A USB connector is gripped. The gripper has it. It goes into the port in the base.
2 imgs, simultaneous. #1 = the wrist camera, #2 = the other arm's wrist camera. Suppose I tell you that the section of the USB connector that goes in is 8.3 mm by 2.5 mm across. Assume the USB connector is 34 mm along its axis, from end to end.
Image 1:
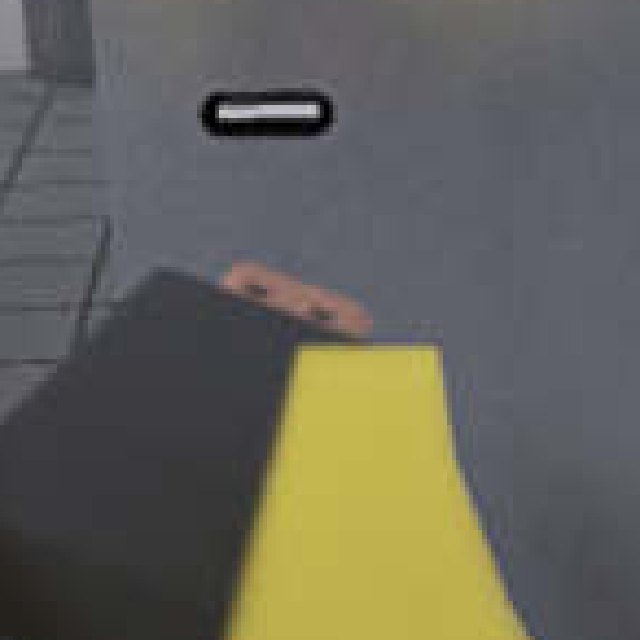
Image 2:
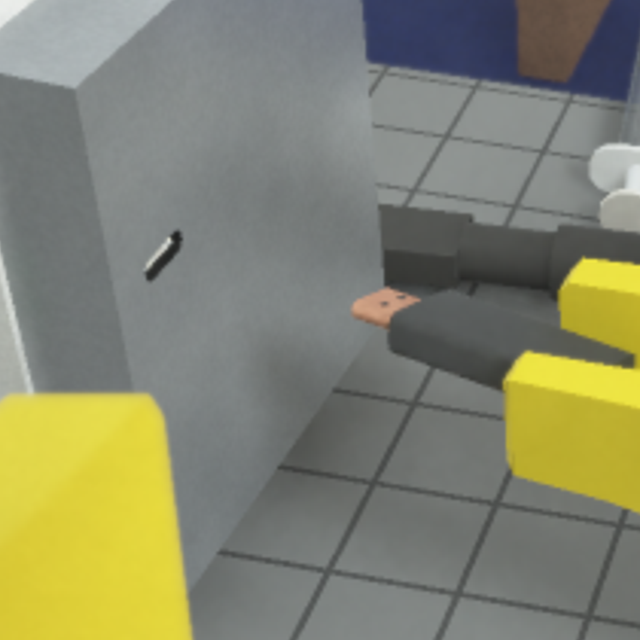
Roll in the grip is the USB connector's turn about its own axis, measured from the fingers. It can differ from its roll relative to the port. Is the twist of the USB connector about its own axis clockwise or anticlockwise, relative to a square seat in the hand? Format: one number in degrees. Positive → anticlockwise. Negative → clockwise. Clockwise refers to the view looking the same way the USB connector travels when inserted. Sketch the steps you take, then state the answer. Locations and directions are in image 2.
Across its tip, its midline runs from [368, 311] to [370, 293]
Square in the fingers, that would run from [370, 310] to [368, 294]
So it's rolled about 18° clockwise
=> -18

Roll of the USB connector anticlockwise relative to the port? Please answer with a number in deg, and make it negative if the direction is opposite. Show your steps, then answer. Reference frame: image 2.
Across its tip, its midline runs from [368, 311] to [370, 293]
Matched to the port, that would run from [370, 310] to [368, 294]
So it's rolled about 19° clockwise
=> -19

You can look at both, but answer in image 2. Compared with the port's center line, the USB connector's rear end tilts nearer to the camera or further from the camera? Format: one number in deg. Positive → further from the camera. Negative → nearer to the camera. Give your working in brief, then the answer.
If it were straight, the USB connector would be seen about 69° from end-on
It's seen about 61° from end-on
Its rear end leans 69 - 61 = 8° nearer to the camera, so its tip points further from the camera
=> -8

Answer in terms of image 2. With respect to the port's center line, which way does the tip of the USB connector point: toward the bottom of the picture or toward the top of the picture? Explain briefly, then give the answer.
Tip at [369, 302]
20 mm back along its center line: [508, 351]
If it were straight, that would be at [521, 335]
The difference has a component of 18.0 px toward the bottom of the picture
At about 8.19 px/mm, that's 18.0 / 8.19 = 2.2 mm
Its rear end leans asin(2.2 / 20) = 6° that way, so its tip points toward the top of the picture
=> Up

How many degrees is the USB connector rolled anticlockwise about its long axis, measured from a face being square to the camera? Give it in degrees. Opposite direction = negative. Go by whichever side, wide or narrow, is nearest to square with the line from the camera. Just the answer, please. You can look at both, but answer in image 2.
24

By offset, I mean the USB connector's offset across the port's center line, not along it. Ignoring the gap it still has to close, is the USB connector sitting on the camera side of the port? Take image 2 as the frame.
No
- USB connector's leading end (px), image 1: [299, 301]
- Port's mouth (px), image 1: [266, 114]
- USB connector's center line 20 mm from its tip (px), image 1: [184, 458]
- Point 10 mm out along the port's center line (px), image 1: [252, 158]
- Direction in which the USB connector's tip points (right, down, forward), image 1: [0.18, -0.36, 0.91]
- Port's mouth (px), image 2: [164, 255]
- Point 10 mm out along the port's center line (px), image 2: [238, 271]
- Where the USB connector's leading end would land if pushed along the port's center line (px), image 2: [183, 261]
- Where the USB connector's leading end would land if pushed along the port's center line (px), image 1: [326, 164]

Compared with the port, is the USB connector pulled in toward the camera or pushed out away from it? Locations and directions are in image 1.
Pushed out

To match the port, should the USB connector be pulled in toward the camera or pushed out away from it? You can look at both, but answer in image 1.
Pulled in
